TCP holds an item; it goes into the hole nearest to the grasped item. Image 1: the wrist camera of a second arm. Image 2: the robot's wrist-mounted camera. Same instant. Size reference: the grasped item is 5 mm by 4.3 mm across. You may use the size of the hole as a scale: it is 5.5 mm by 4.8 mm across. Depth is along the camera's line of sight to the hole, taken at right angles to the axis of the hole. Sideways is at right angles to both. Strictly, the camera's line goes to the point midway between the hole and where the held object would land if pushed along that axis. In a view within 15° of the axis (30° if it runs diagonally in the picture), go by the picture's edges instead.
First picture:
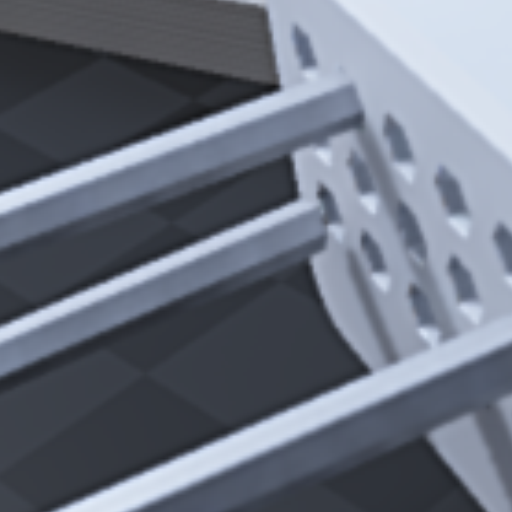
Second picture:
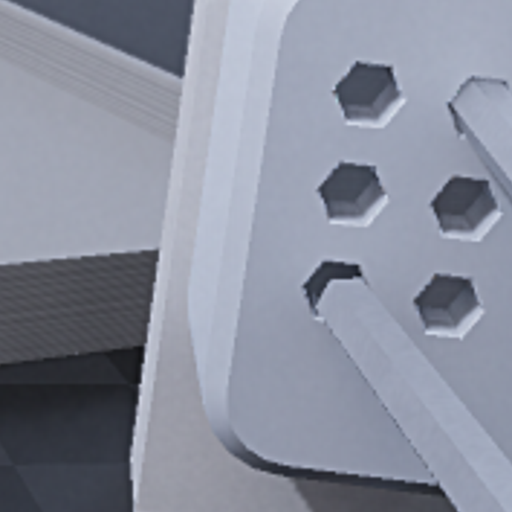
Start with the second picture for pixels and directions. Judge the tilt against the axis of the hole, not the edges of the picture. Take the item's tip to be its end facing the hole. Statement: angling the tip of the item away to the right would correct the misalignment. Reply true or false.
true
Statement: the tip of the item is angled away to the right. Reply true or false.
false
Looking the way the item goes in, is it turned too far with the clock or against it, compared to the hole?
Against it
